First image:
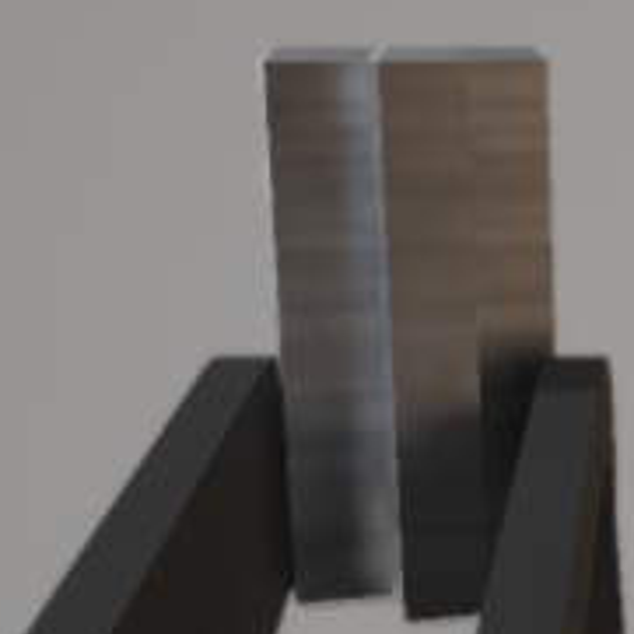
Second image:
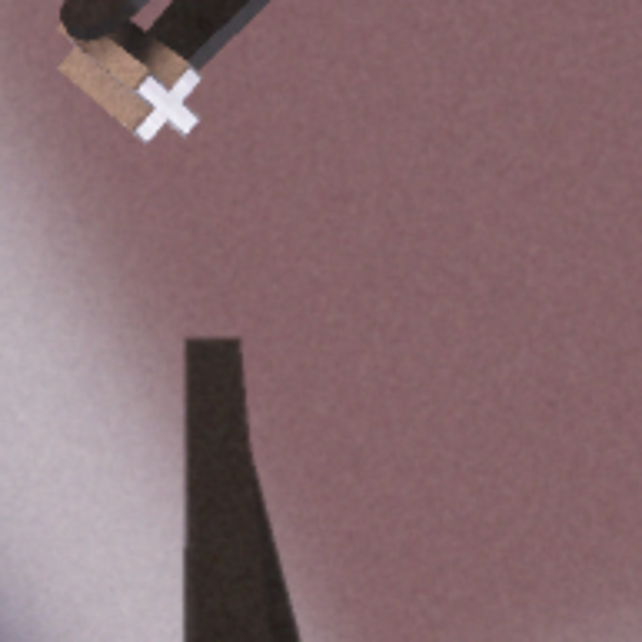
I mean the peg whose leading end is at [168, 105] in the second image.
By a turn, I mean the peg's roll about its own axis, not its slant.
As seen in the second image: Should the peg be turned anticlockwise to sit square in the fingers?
no
